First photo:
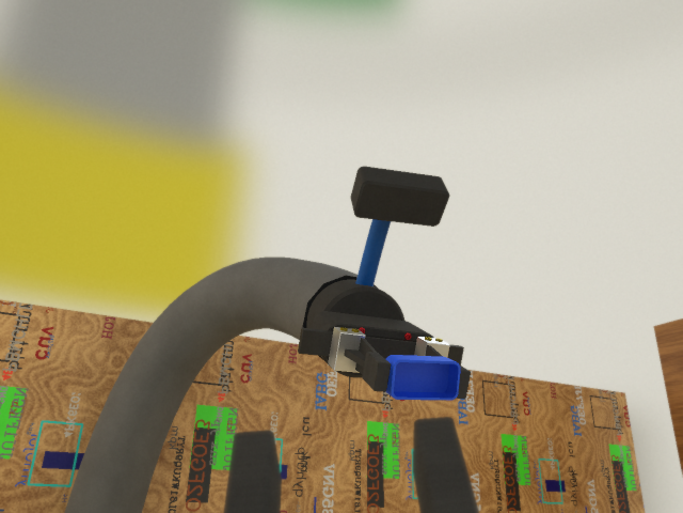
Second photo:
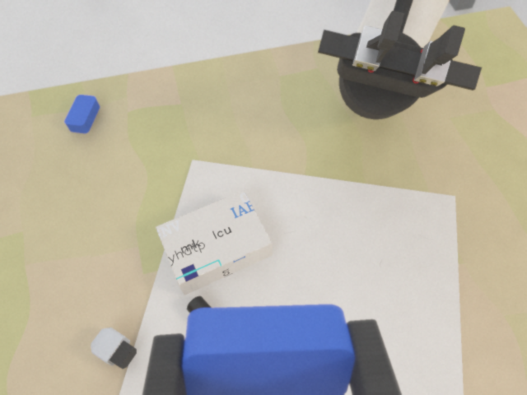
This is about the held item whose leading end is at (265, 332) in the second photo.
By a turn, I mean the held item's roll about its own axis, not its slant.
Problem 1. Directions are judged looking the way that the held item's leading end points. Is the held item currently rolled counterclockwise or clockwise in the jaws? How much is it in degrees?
clockwise, 4°

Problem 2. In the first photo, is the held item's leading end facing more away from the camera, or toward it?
toward

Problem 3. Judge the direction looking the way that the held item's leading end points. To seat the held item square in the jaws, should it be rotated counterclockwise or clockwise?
counterclockwise
